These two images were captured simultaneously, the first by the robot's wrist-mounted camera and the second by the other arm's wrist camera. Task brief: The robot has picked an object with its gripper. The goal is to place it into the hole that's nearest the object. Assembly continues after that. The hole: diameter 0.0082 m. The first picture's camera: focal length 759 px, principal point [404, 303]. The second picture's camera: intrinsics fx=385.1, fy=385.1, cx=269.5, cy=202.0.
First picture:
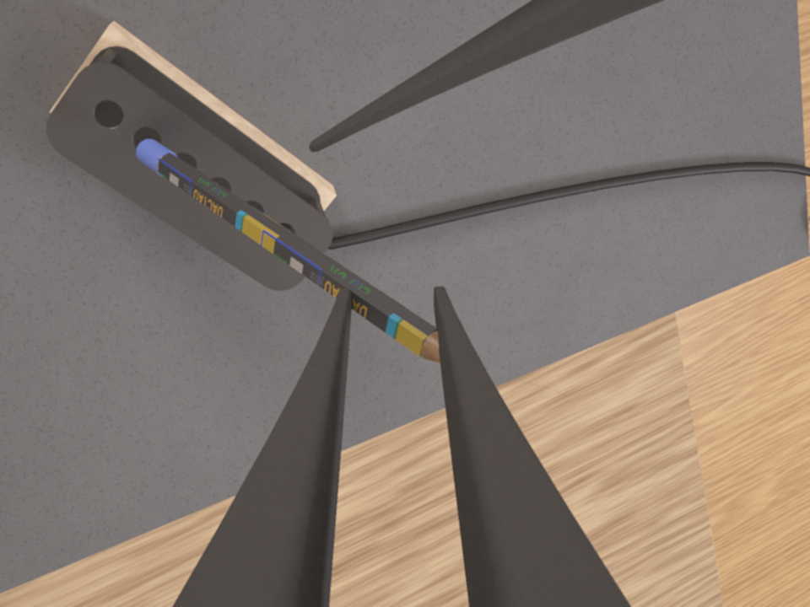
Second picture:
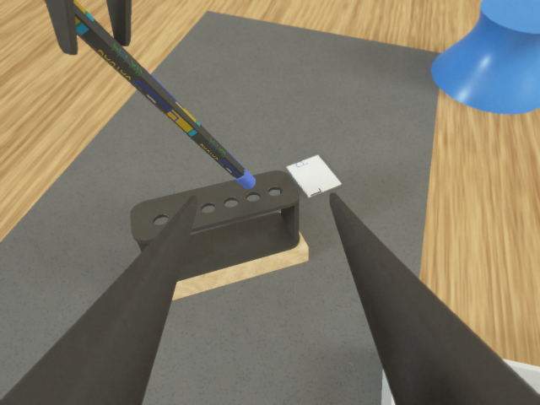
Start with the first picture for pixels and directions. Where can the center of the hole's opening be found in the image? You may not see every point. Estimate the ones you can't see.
[146, 140]
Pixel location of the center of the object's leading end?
[146, 150]
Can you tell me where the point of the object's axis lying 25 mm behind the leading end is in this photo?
[188, 178]
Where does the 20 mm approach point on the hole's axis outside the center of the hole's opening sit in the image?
[141, 158]
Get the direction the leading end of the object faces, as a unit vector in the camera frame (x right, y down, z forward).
[-0.67, -0.44, 0.60]
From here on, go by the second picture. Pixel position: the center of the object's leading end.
[250, 183]
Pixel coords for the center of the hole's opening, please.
[253, 196]
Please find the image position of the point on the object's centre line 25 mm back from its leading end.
[227, 161]
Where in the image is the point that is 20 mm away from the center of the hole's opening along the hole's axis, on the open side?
[250, 167]
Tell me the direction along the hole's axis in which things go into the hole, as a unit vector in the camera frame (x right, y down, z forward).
[0.05, 0.75, 0.66]
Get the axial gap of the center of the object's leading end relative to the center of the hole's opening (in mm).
9.6
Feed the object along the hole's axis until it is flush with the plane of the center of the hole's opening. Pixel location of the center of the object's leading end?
[251, 196]
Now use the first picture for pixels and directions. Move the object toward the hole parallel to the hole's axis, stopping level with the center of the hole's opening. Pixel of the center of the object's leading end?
[149, 142]
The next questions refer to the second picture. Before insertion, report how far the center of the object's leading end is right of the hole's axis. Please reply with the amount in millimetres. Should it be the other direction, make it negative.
-0.8
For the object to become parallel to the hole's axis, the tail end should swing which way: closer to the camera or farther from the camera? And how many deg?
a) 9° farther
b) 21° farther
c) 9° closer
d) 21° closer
b
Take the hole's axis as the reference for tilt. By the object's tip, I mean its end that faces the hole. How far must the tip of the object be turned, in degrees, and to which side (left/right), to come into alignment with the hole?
24 degrees, left
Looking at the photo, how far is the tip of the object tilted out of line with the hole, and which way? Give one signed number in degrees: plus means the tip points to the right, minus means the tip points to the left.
24°
